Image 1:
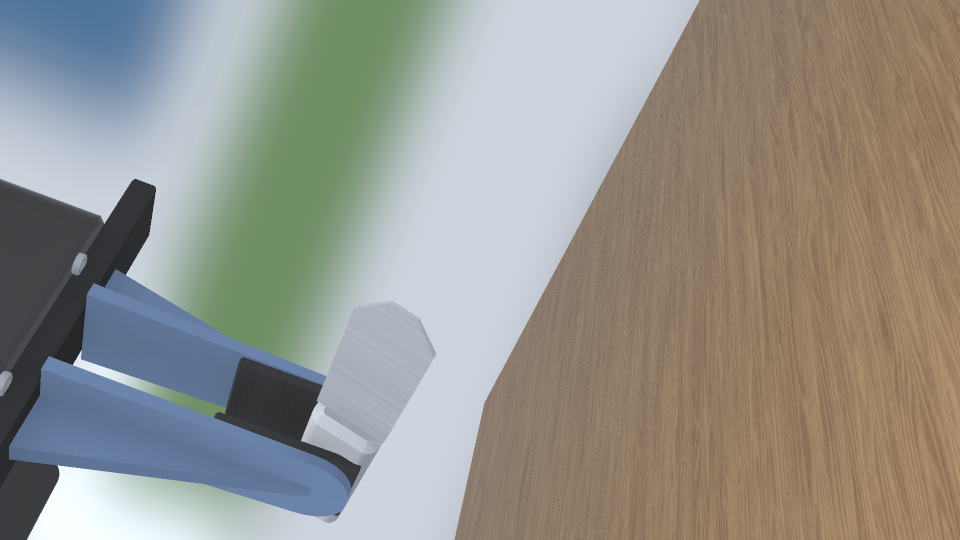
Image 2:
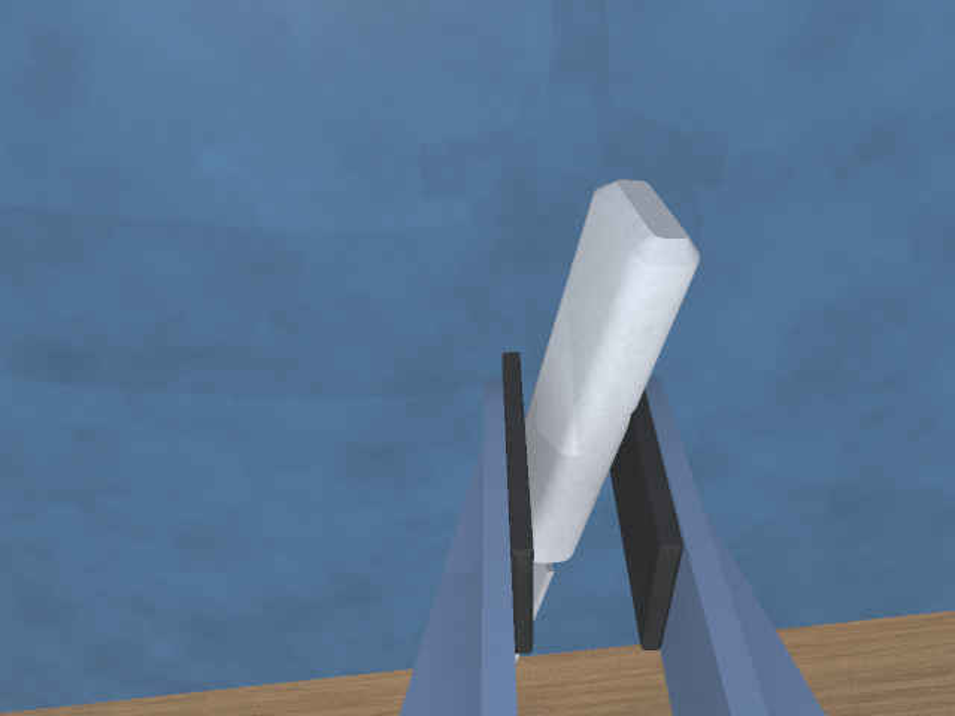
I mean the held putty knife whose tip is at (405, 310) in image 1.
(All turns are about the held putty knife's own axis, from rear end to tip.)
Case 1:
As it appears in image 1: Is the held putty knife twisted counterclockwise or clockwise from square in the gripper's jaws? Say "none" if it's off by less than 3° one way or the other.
Clockwise
